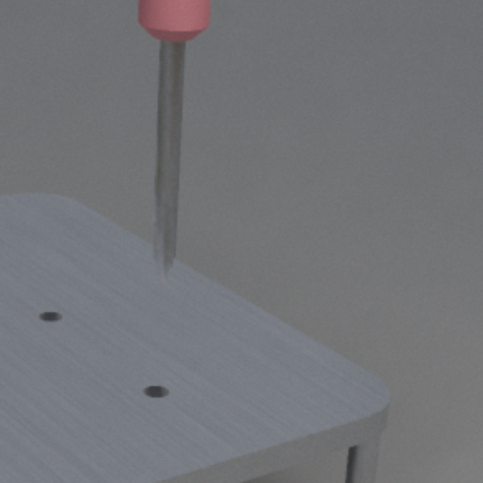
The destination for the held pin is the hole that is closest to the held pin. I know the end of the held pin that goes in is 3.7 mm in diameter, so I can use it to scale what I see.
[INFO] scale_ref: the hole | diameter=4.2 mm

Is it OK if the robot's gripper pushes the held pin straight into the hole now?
Yes. It's lined up and straight, so slide it straight in.
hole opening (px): (156, 391)
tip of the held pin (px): (162, 287)
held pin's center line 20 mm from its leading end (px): (167, 164)
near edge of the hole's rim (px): (155, 397)
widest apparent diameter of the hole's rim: 26 px
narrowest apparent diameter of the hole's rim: 12 px
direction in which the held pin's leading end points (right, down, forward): [-0.06, 0.91, 0.41]
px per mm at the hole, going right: 6.3

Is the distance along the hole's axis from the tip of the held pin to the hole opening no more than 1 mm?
no
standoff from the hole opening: 1.81 cm
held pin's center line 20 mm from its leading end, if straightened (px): (168, 164)
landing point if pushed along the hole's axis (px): (157, 391)
